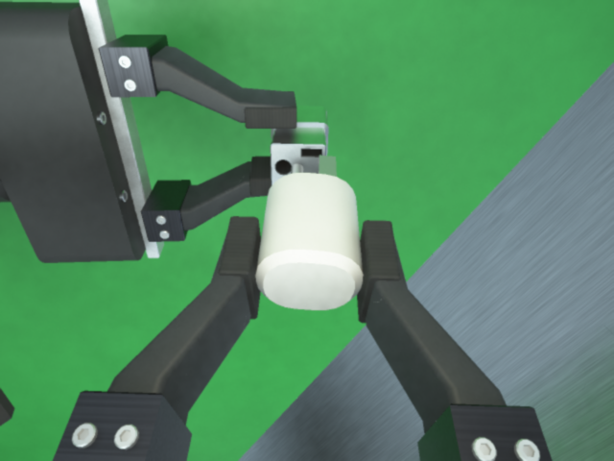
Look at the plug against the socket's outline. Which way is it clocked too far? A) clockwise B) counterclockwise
A

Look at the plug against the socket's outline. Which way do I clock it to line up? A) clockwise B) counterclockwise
B

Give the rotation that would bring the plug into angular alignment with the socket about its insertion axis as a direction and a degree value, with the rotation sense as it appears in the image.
anticlockwise 4 deg

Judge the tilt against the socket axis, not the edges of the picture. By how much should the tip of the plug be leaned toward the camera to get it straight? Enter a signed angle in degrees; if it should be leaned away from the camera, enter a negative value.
-11°

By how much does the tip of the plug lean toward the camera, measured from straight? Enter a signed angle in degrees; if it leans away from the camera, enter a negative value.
11°

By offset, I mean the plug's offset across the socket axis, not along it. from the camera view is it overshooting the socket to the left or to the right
to the right
